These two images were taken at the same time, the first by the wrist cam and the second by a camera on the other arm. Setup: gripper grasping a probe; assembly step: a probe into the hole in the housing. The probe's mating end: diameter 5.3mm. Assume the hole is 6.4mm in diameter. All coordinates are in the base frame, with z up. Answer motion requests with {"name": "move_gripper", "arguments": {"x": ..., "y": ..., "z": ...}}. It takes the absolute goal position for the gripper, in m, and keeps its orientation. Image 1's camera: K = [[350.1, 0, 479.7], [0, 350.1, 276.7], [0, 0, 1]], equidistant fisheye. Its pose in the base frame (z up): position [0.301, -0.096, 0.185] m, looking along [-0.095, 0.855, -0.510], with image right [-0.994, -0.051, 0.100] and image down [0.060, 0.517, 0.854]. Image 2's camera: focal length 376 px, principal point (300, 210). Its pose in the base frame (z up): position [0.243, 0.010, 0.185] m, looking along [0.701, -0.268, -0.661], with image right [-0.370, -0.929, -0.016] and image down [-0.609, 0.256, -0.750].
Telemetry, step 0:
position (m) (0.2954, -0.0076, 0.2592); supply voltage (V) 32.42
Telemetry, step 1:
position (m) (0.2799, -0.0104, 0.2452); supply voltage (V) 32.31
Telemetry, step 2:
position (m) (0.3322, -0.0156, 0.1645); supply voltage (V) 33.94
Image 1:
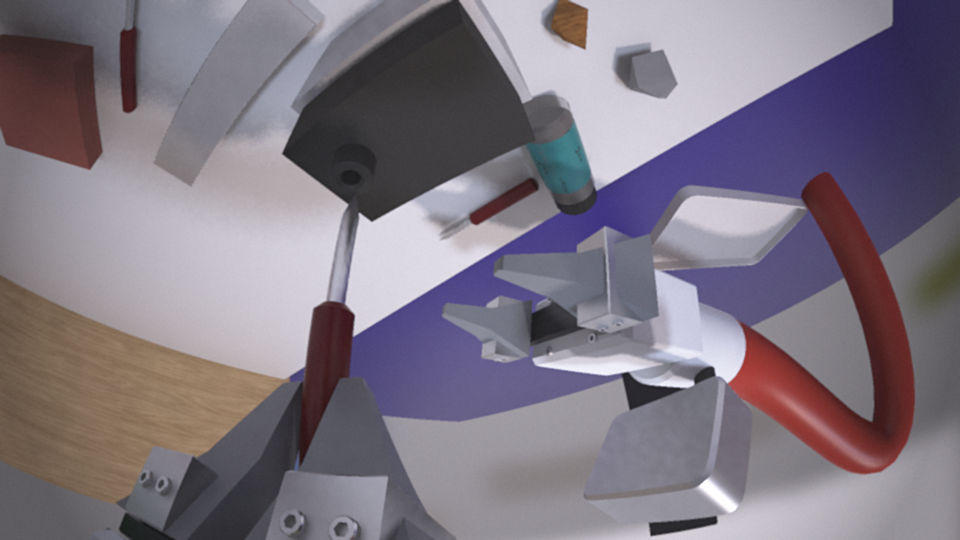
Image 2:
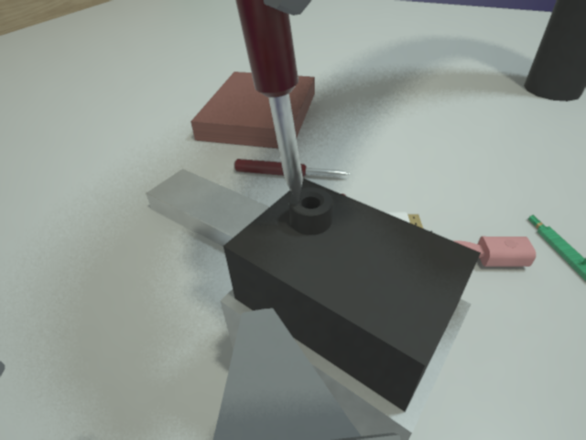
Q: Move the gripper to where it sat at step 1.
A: {"name": "move_gripper", "arguments": {"x": 0.2799, "y": -0.0104, "z": 0.2452}}
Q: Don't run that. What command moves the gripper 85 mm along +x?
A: {"name": "move_gripper", "arguments": {"x": 0.4172, "y": -0.0156, "z": 0.1645}}
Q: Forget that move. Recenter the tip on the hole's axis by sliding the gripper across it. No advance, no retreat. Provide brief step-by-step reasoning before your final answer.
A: Now at (0.3322, -0.0156, 0.1645)
Move by (0.0009, -0.0048, 0.0000)
x: 0.3322 + 0.0009 = 0.3331
y: -0.0156 - 0.0048 = -0.0204
z: 0.1645 + 0.0000 = 0.1645
Answer: {"name": "move_gripper", "arguments": {"x": 0.3331, "y": -0.0204, "z": 0.1645}}
